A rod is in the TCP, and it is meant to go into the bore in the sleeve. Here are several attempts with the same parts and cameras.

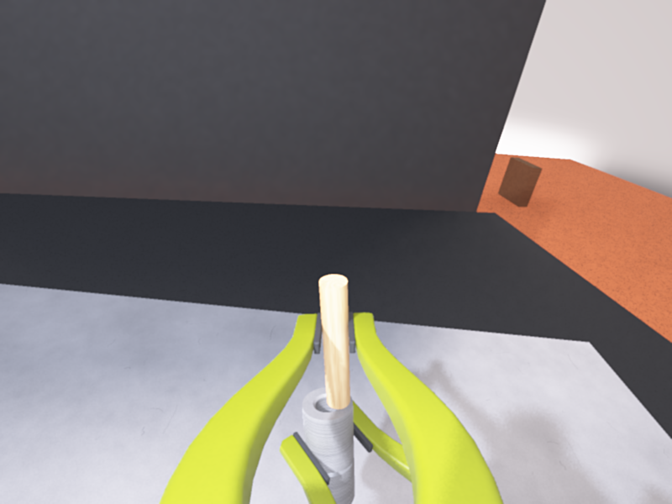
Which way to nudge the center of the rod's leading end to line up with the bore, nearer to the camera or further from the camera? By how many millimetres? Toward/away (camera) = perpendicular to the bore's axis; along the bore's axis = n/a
1 mm further

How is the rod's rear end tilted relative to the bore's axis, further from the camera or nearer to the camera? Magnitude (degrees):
11 degrees nearer
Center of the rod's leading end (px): (338, 399)
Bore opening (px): (327, 402)
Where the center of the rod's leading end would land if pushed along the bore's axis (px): (338, 404)

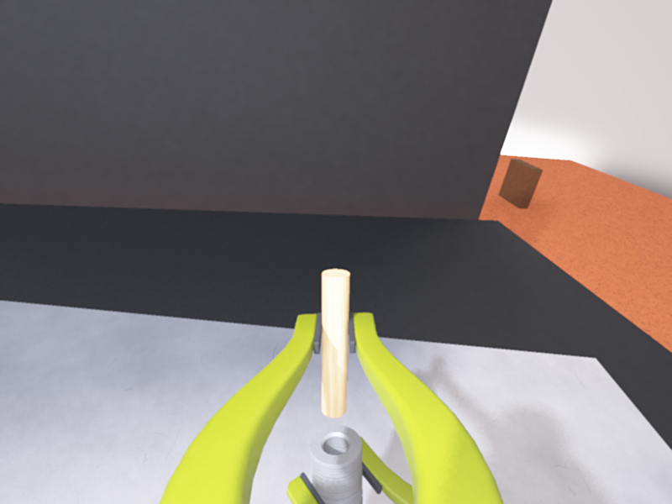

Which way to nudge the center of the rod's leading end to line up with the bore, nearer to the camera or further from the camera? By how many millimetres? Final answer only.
0 mm

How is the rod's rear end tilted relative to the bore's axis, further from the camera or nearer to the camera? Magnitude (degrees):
0 degrees
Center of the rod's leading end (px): (334, 409)
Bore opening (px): (335, 443)
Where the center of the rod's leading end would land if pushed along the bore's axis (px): (335, 443)

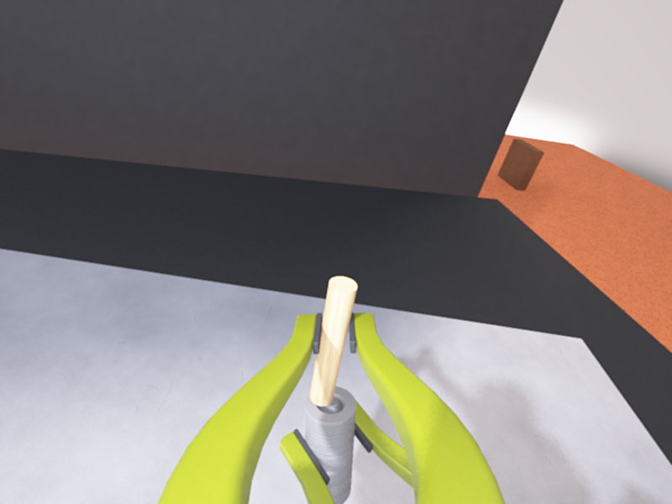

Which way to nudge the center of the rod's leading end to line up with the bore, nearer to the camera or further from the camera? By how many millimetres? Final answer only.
3 mm nearer

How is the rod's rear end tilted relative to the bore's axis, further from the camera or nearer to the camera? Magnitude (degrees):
9 degrees nearer
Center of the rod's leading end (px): (321, 396)
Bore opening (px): (330, 403)
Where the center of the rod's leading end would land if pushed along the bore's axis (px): (321, 398)

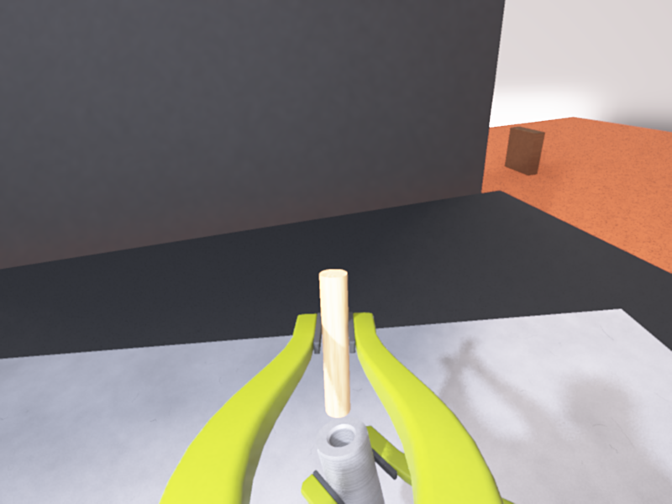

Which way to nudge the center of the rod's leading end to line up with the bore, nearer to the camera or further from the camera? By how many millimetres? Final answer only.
0 mm

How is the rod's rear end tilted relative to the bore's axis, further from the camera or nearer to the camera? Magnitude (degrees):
3 degrees nearer
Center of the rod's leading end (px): (338, 408)
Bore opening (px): (341, 435)
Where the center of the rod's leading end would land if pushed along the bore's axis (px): (344, 433)

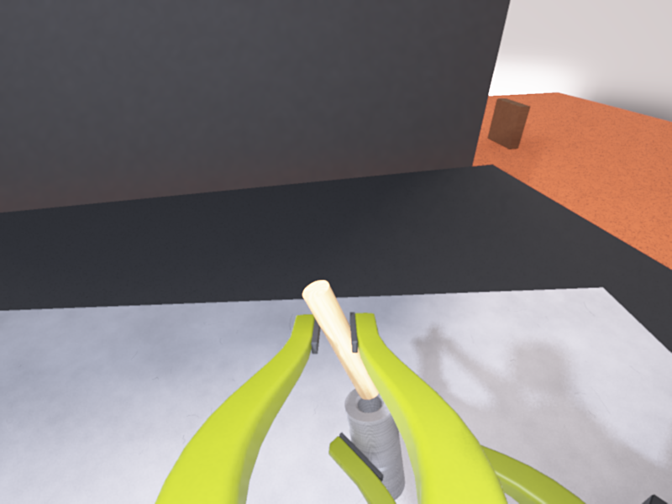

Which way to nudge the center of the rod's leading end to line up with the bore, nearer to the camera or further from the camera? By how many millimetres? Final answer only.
2 mm nearer

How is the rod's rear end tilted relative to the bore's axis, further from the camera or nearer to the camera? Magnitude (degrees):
10 degrees nearer
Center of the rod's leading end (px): (369, 389)
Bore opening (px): (369, 401)
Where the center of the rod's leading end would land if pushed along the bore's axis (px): (370, 397)

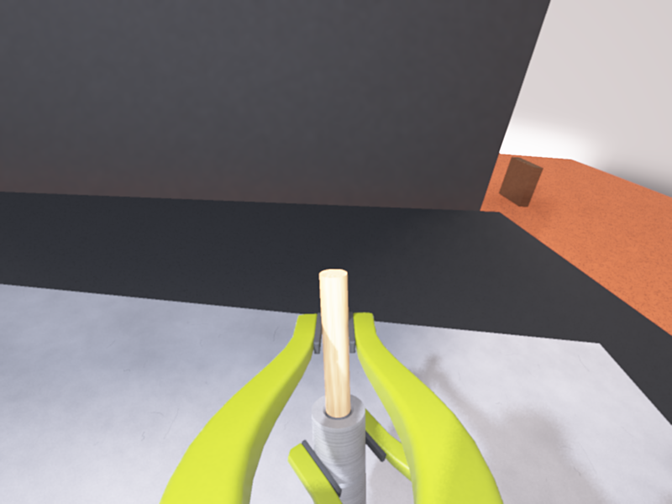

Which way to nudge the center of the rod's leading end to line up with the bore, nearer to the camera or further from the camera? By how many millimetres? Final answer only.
0 mm

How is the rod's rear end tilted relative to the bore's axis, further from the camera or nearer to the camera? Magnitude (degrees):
0 degrees
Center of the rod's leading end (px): (338, 408)
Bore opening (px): (338, 409)
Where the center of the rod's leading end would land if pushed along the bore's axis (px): (338, 409)

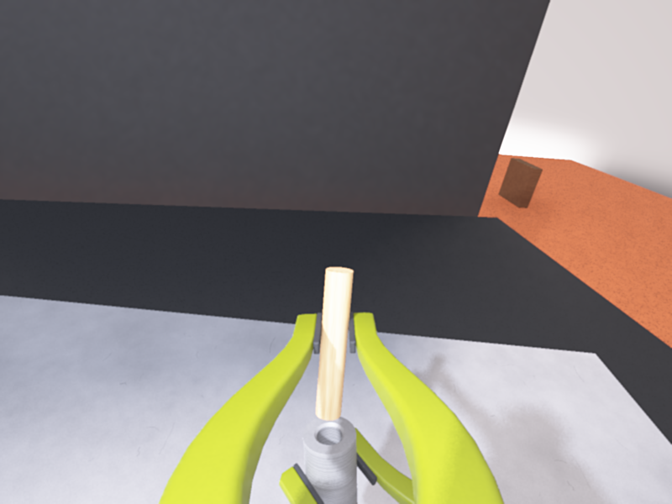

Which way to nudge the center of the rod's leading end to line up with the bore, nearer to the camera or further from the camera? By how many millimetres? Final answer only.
2 mm further

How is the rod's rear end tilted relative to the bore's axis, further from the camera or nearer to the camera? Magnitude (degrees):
5 degrees further
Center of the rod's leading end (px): (328, 412)
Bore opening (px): (329, 433)
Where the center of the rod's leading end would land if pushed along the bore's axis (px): (329, 437)

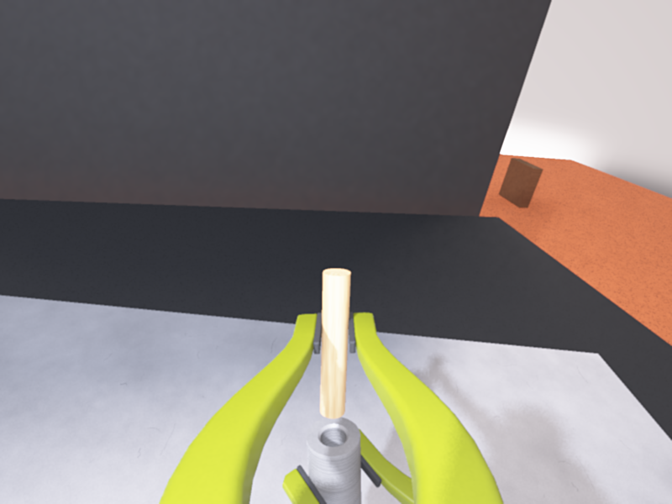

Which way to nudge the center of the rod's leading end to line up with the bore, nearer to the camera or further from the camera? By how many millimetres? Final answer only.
2 mm nearer

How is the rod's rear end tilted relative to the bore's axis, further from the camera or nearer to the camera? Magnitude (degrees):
2 degrees further
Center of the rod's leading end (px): (332, 410)
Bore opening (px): (333, 434)
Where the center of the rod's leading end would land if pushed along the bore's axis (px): (333, 431)
